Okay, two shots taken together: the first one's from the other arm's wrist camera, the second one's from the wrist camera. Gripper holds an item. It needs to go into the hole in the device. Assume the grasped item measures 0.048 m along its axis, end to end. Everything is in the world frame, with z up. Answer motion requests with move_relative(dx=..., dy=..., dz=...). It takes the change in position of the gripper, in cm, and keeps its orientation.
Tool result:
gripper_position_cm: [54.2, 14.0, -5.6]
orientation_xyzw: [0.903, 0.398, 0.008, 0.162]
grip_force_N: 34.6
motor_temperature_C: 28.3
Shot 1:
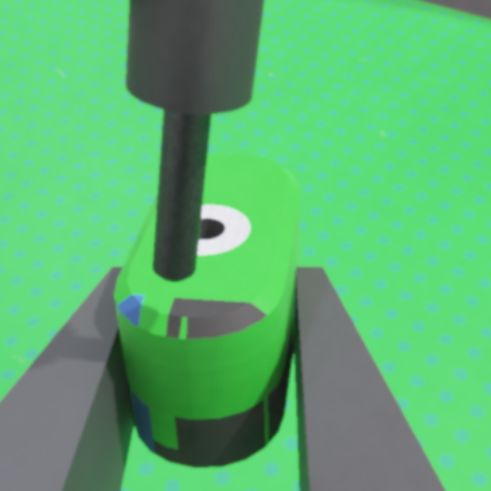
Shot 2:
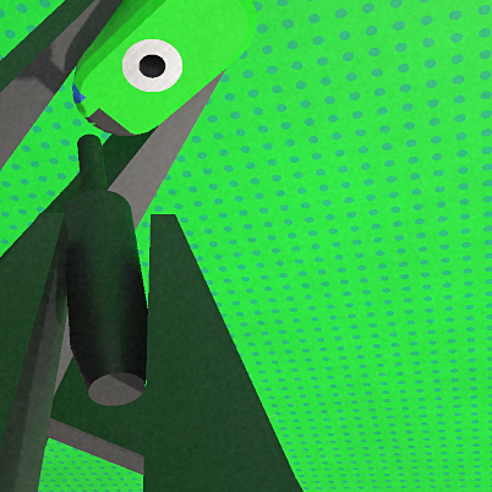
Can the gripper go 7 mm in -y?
move_relative(dx=0.0, dy=-0.7, dz=0.0)
